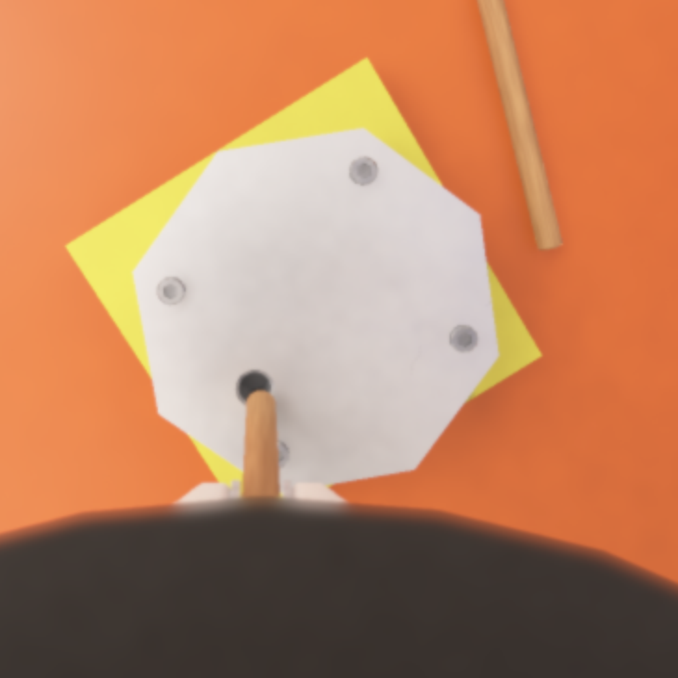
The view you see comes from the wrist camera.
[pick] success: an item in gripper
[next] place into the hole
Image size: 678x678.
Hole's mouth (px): [255, 388]
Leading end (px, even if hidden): [261, 404]
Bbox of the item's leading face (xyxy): [248, 392, 273, 416]
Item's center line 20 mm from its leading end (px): [261, 442]
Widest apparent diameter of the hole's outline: 32 px
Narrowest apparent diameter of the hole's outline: 31 px
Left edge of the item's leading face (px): [248, 404]
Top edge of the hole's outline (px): [255, 373]
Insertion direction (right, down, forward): [-0.05, -0.11, 0.99]
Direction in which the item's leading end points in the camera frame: [-0.02, -0.21, 0.98]

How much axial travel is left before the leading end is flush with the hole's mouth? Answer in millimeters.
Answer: Can't tell exactly when looking along the axis: probably 0 to 15 mm. A side view would settle it.
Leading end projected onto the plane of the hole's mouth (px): [260, 403]
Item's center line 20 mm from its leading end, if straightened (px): [264, 430]

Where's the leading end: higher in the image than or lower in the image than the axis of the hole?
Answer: Lower

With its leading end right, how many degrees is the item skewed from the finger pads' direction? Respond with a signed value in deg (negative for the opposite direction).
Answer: 0

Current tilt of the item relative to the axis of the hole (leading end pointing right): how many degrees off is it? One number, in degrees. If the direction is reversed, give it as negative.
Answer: 2

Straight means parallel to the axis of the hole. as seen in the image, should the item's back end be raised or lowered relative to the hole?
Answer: it should be raised.

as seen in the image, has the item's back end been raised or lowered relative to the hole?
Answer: it's been lowered.
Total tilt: 6°
